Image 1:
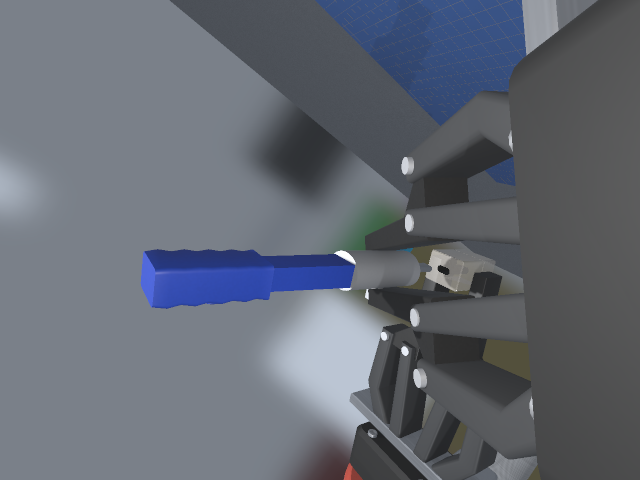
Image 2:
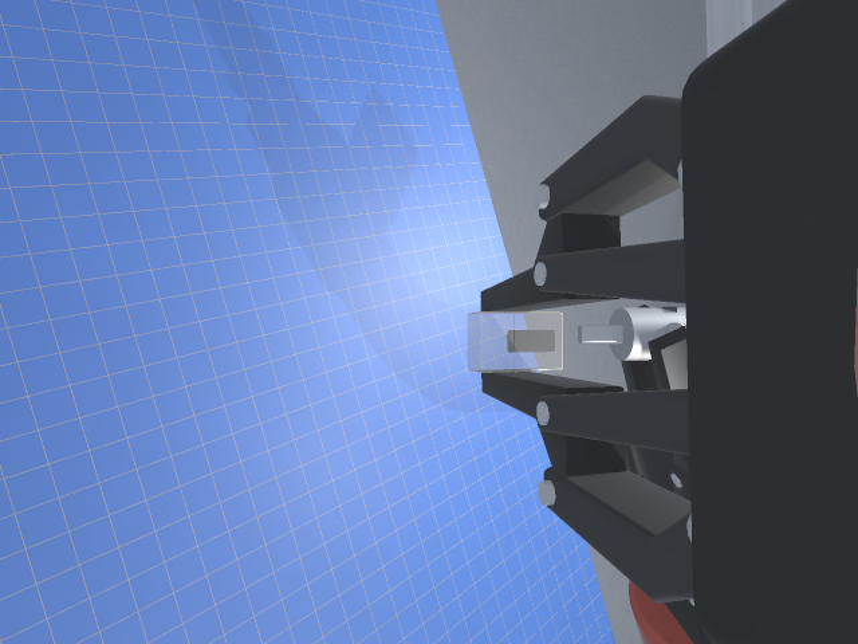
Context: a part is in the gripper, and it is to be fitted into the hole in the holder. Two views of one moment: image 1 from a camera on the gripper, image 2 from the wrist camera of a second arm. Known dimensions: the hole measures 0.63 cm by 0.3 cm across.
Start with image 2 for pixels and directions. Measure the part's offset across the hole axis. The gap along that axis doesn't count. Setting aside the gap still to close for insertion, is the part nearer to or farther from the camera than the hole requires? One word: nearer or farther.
farther
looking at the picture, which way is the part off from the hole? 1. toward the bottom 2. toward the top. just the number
2
